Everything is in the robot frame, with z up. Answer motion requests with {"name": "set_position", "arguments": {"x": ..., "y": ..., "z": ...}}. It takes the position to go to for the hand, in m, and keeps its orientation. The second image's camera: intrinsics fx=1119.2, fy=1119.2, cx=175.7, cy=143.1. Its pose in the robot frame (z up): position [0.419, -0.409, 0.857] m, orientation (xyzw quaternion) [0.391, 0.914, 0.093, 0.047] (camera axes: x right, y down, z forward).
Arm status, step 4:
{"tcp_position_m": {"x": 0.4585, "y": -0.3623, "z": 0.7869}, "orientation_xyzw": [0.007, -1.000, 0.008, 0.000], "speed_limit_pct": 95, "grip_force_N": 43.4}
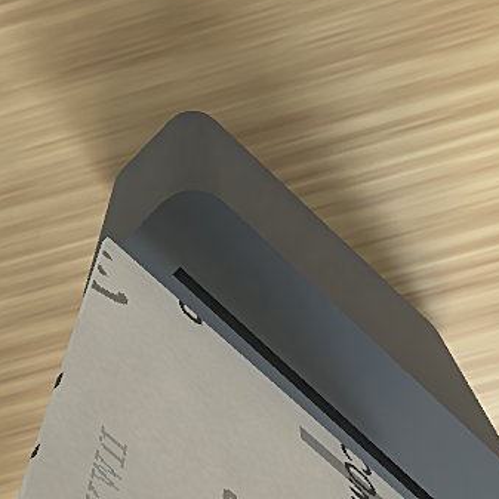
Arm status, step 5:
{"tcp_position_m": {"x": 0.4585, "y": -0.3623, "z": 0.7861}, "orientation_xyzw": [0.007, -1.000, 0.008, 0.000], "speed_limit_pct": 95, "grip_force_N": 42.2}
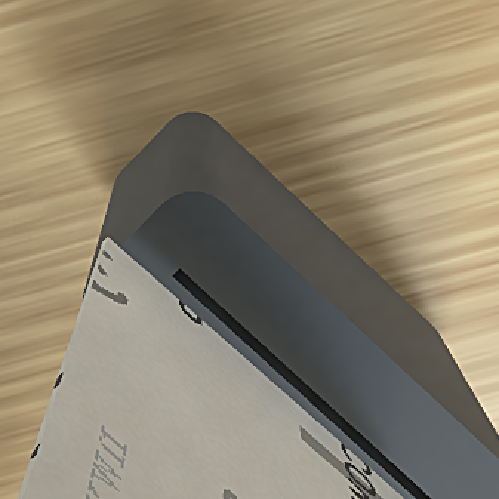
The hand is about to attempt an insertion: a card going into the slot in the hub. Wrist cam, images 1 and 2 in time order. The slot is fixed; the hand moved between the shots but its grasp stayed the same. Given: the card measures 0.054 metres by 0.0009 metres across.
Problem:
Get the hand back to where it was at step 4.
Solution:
{"name": "set_position", "arguments": {"x": 0.4585, "y": -0.3623, "z": 0.7869}}
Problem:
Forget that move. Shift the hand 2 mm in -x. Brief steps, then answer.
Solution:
Now at {"x": 0.4585, "y": -0.3623, "z": 0.7861}
Move by {"x": -0.0020, "y": 0.0000, "z": 0.0000}
x: 0.4585 - 0.0020 = 0.4565
y: -0.3623 + 0.0000 = -0.3623
z: 0.7861 + 0.0000 = 0.7861
So: {"name": "set_position", "arguments": {"x": 0.4565, "y": -0.3623, "z": 0.7861}}
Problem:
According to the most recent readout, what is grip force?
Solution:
42.2 N
